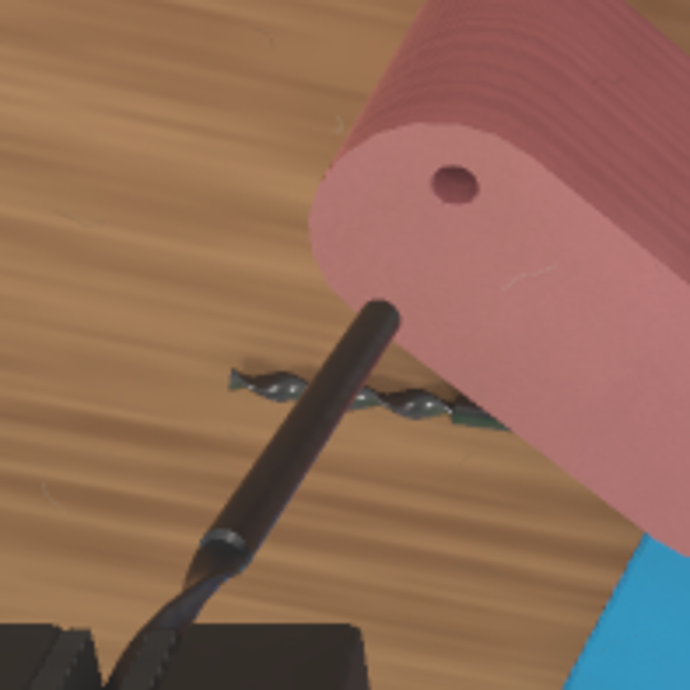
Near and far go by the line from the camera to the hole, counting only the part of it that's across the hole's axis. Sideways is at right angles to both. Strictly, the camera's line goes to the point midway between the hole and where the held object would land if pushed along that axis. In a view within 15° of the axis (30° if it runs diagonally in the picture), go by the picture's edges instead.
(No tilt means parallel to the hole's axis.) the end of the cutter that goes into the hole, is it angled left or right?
right

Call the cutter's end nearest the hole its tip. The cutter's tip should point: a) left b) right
a

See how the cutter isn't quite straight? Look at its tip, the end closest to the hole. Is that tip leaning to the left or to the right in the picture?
Right

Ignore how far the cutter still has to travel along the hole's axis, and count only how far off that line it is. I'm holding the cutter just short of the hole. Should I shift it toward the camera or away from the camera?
I should shift it away from the camera.

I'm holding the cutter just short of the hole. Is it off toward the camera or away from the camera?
It's off toward the camera.

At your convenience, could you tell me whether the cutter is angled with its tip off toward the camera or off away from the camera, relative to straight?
Away

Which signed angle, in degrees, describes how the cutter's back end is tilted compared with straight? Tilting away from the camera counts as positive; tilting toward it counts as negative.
-6°
